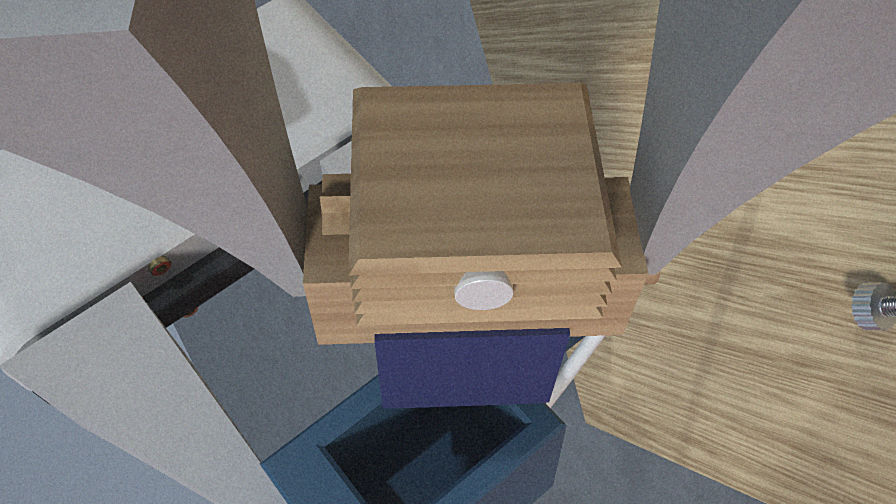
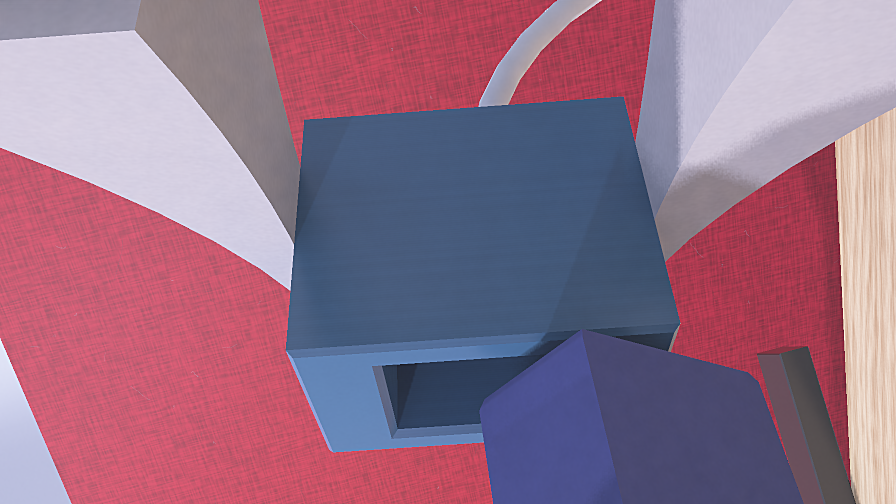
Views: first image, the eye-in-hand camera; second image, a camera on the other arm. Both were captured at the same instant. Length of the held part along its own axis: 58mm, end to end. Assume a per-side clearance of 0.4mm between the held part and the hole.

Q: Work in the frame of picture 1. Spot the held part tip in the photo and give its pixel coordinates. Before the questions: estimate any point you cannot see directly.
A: (463, 359)
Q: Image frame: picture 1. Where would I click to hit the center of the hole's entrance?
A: (424, 433)
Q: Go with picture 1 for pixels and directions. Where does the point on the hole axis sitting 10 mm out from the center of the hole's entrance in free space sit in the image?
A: (420, 413)
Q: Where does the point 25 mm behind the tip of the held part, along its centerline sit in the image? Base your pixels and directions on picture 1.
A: (468, 292)
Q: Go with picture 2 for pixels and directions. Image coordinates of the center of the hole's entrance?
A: (504, 397)
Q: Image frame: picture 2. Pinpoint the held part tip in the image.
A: (618, 385)
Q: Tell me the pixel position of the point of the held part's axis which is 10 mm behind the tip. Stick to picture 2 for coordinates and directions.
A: (637, 461)
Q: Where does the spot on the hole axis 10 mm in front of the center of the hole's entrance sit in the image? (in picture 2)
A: (511, 469)
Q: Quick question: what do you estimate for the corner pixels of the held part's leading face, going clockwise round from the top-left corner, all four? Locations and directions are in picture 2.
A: (484, 399), (582, 328), (748, 372), (646, 429)
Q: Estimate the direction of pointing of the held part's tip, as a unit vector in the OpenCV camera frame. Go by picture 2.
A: [-0.12, -0.81, 0.57]
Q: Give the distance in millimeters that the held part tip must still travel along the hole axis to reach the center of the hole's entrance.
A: 2.2 mm
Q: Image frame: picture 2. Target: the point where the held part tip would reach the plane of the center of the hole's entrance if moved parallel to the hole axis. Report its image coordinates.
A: (615, 369)
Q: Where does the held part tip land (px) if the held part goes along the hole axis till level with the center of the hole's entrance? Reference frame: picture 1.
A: (463, 364)
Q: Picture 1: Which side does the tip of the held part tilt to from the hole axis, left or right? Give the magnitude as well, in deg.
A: 4° left
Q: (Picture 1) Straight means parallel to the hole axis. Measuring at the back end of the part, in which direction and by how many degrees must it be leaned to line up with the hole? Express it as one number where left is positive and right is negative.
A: +4°
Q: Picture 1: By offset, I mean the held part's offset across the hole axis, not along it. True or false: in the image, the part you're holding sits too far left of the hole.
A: False
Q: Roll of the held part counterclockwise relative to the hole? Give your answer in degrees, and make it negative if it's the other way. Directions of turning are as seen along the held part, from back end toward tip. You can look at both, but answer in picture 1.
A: -37
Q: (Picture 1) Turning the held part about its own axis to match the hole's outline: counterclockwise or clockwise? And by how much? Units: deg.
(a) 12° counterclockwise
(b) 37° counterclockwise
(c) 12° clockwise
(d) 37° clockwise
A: b
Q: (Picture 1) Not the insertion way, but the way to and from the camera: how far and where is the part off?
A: 12.5 mm too far from the camera
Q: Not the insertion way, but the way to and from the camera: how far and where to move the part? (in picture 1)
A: 12.5 mm closer to the camera
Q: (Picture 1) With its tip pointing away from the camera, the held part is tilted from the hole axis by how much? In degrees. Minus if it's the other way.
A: -1
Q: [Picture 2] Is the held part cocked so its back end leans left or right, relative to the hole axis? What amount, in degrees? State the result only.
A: 4° right
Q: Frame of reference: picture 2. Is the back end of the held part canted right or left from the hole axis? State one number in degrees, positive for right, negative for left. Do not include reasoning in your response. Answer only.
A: 4
